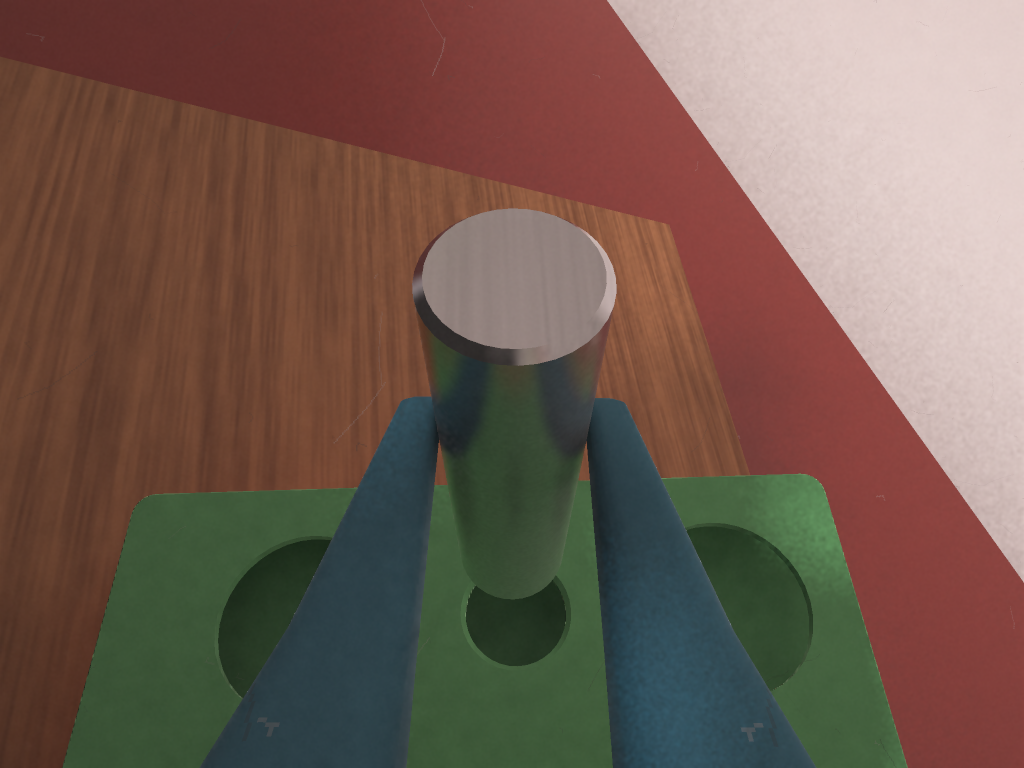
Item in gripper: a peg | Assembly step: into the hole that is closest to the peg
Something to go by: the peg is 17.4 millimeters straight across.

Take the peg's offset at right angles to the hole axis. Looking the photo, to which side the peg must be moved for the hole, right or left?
Right
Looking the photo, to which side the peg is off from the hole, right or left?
Left
